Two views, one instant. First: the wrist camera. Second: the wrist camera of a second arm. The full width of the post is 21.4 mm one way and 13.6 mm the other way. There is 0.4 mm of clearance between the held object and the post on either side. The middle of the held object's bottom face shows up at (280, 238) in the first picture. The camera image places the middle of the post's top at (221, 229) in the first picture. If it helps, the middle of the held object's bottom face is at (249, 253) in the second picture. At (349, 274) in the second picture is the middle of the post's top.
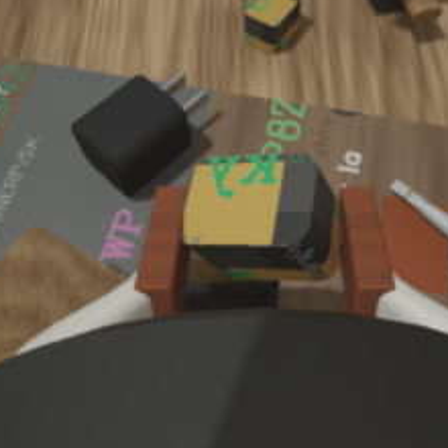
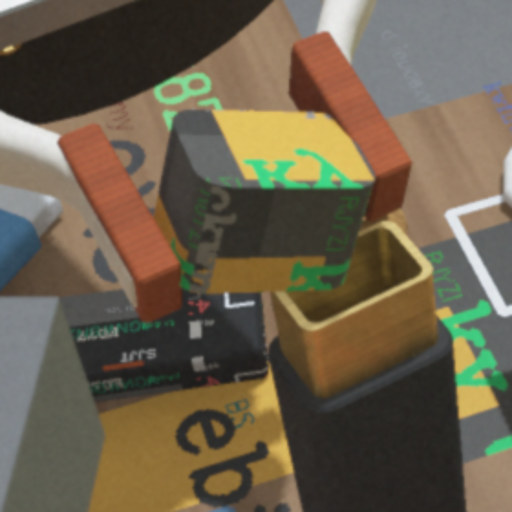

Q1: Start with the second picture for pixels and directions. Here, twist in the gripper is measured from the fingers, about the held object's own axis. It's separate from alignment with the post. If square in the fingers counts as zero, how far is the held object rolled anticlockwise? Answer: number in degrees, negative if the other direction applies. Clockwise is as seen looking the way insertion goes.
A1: -9.9
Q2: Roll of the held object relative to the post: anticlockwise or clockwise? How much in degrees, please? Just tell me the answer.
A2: 9.5 degrees clockwise
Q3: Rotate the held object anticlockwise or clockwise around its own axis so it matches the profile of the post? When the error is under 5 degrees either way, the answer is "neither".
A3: anticlockwise
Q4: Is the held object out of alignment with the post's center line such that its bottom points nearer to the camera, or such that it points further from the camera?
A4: nearer
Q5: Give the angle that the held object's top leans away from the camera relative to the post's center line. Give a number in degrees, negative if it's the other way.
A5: 6.1
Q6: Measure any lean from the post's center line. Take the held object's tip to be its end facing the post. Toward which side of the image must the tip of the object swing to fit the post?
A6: Right
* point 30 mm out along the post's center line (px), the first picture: (209, 157)
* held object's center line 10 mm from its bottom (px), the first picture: (262, 216)
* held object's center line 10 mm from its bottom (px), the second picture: (263, 195)
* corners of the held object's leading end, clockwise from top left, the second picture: (145, 216), (312, 215), (352, 290), (178, 296)
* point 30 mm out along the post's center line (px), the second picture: (325, 112)
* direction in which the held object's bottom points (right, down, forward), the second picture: [-0.31, 0.73, 0.62]
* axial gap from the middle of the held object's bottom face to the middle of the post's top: 7 mm
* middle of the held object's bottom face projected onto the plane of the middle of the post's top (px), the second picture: (256, 288)
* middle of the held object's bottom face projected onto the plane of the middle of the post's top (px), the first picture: (279, 251)
